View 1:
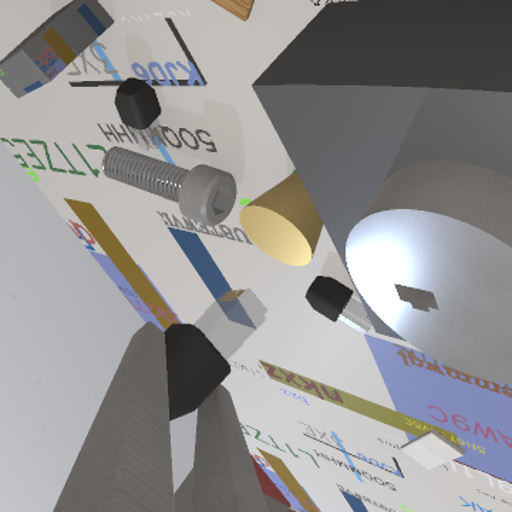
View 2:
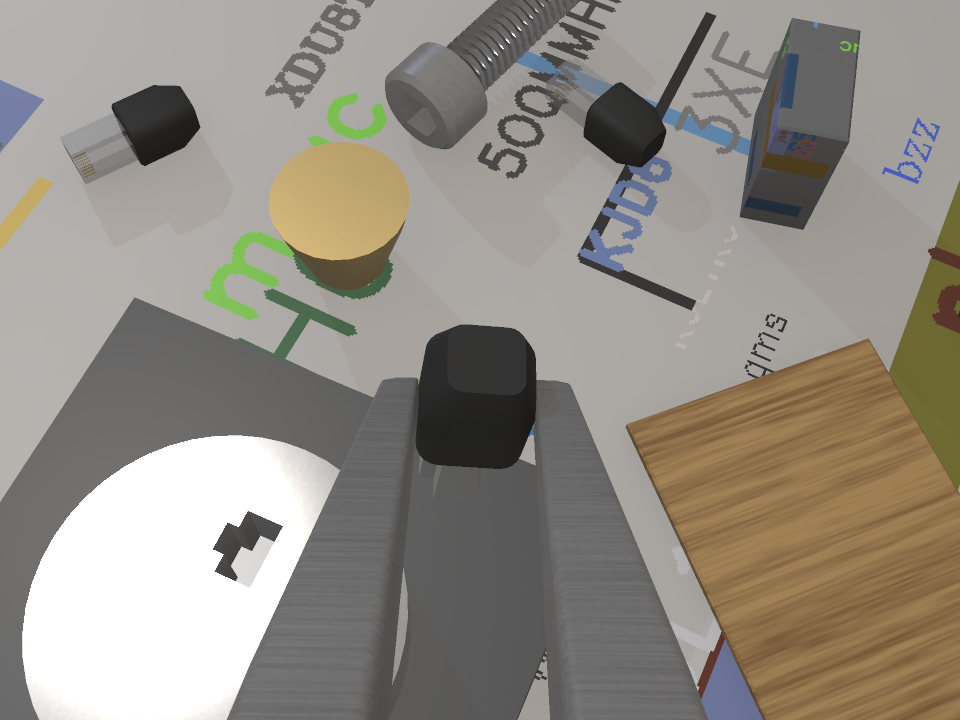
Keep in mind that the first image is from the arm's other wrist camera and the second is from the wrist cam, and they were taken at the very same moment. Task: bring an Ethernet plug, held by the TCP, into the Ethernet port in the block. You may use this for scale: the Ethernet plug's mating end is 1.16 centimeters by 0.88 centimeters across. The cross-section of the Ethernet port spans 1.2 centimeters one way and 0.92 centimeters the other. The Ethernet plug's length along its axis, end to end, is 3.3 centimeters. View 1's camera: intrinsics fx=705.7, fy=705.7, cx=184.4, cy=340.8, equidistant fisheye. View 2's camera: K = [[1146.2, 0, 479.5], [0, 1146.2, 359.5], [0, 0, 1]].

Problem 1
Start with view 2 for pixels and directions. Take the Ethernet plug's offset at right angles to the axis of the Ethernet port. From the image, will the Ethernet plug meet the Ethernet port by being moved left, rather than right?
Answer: Yes

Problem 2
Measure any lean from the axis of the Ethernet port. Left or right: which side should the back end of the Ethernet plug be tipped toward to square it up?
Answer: Left

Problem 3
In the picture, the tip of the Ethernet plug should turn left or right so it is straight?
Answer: right

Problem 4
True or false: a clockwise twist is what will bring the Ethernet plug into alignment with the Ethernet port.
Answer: True

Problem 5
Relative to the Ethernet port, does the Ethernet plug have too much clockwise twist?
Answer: No.

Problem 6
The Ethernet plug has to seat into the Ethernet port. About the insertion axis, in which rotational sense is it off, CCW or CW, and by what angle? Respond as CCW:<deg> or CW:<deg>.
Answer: CCW:23
